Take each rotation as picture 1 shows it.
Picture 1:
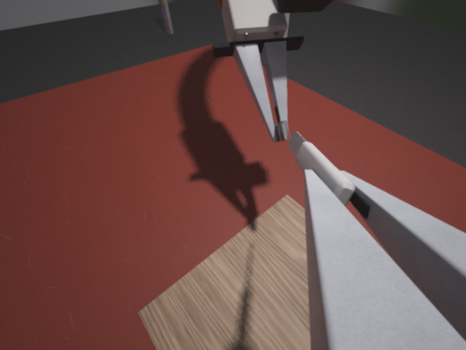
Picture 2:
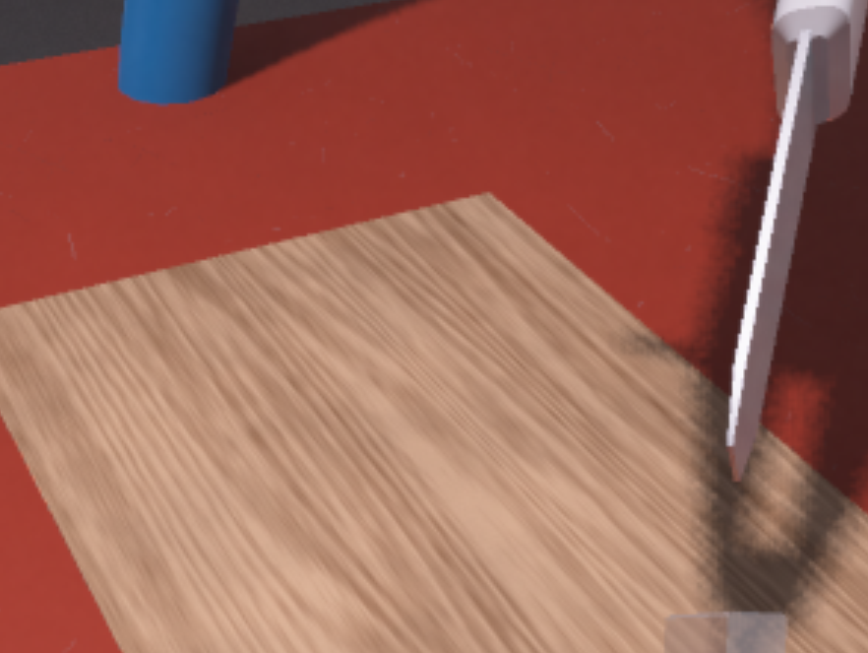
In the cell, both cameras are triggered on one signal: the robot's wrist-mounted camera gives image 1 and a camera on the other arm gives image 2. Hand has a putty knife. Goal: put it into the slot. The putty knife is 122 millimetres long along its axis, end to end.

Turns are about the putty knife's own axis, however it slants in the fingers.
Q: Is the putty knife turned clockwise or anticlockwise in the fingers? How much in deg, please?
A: 18° clockwise
